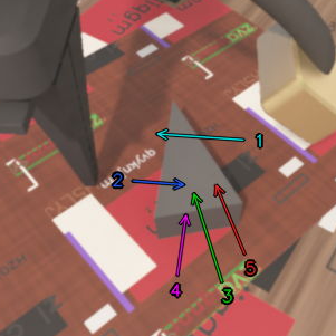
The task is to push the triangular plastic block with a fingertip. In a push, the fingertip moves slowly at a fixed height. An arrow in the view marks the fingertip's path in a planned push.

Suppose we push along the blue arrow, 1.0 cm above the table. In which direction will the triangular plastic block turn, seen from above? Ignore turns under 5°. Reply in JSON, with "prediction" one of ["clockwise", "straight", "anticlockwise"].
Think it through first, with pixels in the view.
The push goes from (132, 180) to (183, 184).
In the view, it goes mostly right.
The center of mass is at (189, 181).
The push's line passes through the center of mass.
Pushing right, through the center of mass, slides it with almost no turn.
Answer: {"prediction": "straight"}
